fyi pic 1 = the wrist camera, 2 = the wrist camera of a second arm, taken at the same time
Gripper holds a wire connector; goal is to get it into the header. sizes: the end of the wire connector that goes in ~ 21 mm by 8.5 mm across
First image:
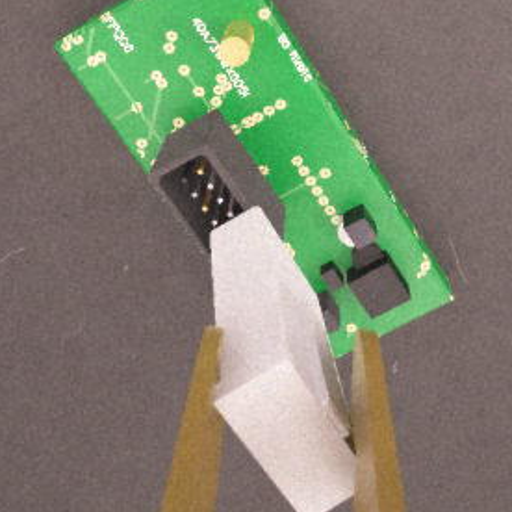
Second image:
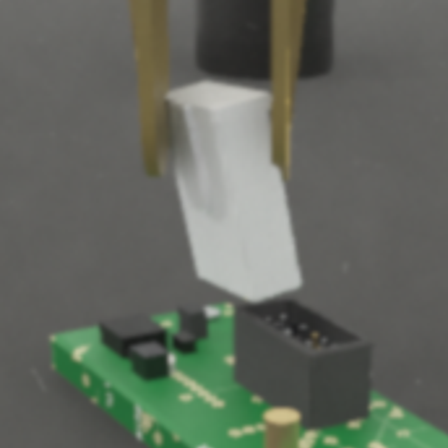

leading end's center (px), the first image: [265, 266]
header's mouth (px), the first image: [216, 217]
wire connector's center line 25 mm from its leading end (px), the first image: [291, 414]
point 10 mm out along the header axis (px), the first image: [206, 260]
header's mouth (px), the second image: [301, 323]
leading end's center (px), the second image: [248, 281]
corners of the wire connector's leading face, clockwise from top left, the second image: [197, 277], [243, 261], [303, 286], [253, 303]
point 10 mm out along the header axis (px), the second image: [302, 260]
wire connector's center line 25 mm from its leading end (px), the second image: [215, 119]
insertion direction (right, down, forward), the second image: [-0.03, 0.88, 0.47]
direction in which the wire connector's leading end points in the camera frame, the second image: [0.17, 0.87, 0.46]
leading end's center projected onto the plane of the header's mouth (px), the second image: [248, 310]
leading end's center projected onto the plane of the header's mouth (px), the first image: [267, 245]
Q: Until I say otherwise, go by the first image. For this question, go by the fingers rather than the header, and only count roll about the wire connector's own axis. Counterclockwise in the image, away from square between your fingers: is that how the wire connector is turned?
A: Yes
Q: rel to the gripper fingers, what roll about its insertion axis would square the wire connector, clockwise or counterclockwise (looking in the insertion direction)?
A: clockwise
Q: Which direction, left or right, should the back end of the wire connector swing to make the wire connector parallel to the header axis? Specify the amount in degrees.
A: left, 11°
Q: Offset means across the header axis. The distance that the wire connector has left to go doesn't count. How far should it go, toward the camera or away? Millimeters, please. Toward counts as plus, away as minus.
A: +3.9 mm
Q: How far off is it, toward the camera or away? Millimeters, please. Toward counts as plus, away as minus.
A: -3.9 mm
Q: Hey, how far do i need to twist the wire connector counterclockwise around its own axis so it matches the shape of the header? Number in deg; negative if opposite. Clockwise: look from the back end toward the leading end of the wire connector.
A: 4
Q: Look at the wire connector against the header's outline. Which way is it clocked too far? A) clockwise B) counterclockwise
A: A
